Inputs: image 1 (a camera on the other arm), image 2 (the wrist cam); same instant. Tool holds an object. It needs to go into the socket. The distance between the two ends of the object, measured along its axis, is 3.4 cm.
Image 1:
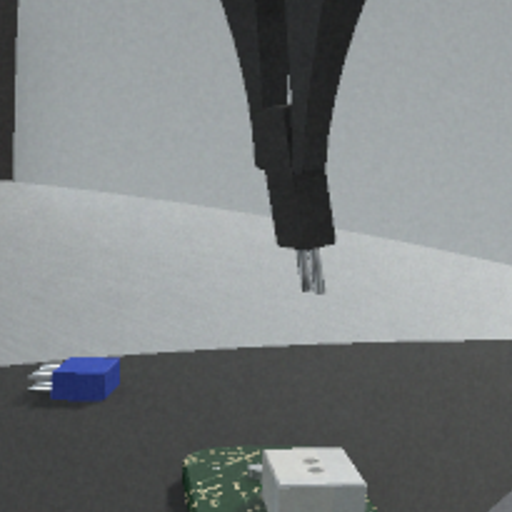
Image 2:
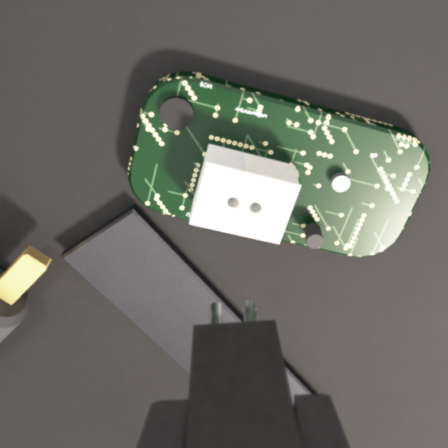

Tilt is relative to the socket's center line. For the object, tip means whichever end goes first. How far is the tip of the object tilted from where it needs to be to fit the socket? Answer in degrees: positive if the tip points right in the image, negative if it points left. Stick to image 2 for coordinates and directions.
-3°
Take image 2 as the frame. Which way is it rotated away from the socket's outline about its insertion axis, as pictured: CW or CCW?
CCW
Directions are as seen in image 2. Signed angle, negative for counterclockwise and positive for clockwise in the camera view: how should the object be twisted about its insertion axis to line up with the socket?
16°
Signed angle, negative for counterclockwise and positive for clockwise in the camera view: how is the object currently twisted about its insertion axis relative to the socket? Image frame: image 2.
-16°
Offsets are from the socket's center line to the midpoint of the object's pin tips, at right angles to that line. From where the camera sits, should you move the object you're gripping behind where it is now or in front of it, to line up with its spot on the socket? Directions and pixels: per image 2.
Behind
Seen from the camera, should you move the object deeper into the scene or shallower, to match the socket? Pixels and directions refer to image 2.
Deeper
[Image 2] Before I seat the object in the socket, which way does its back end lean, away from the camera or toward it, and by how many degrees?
Toward the camera, by 12 degrees.
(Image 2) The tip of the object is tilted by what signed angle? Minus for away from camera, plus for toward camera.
-12°
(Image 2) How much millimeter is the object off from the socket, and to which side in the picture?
2 mm to the left
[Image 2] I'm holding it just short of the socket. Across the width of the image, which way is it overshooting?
To the left.
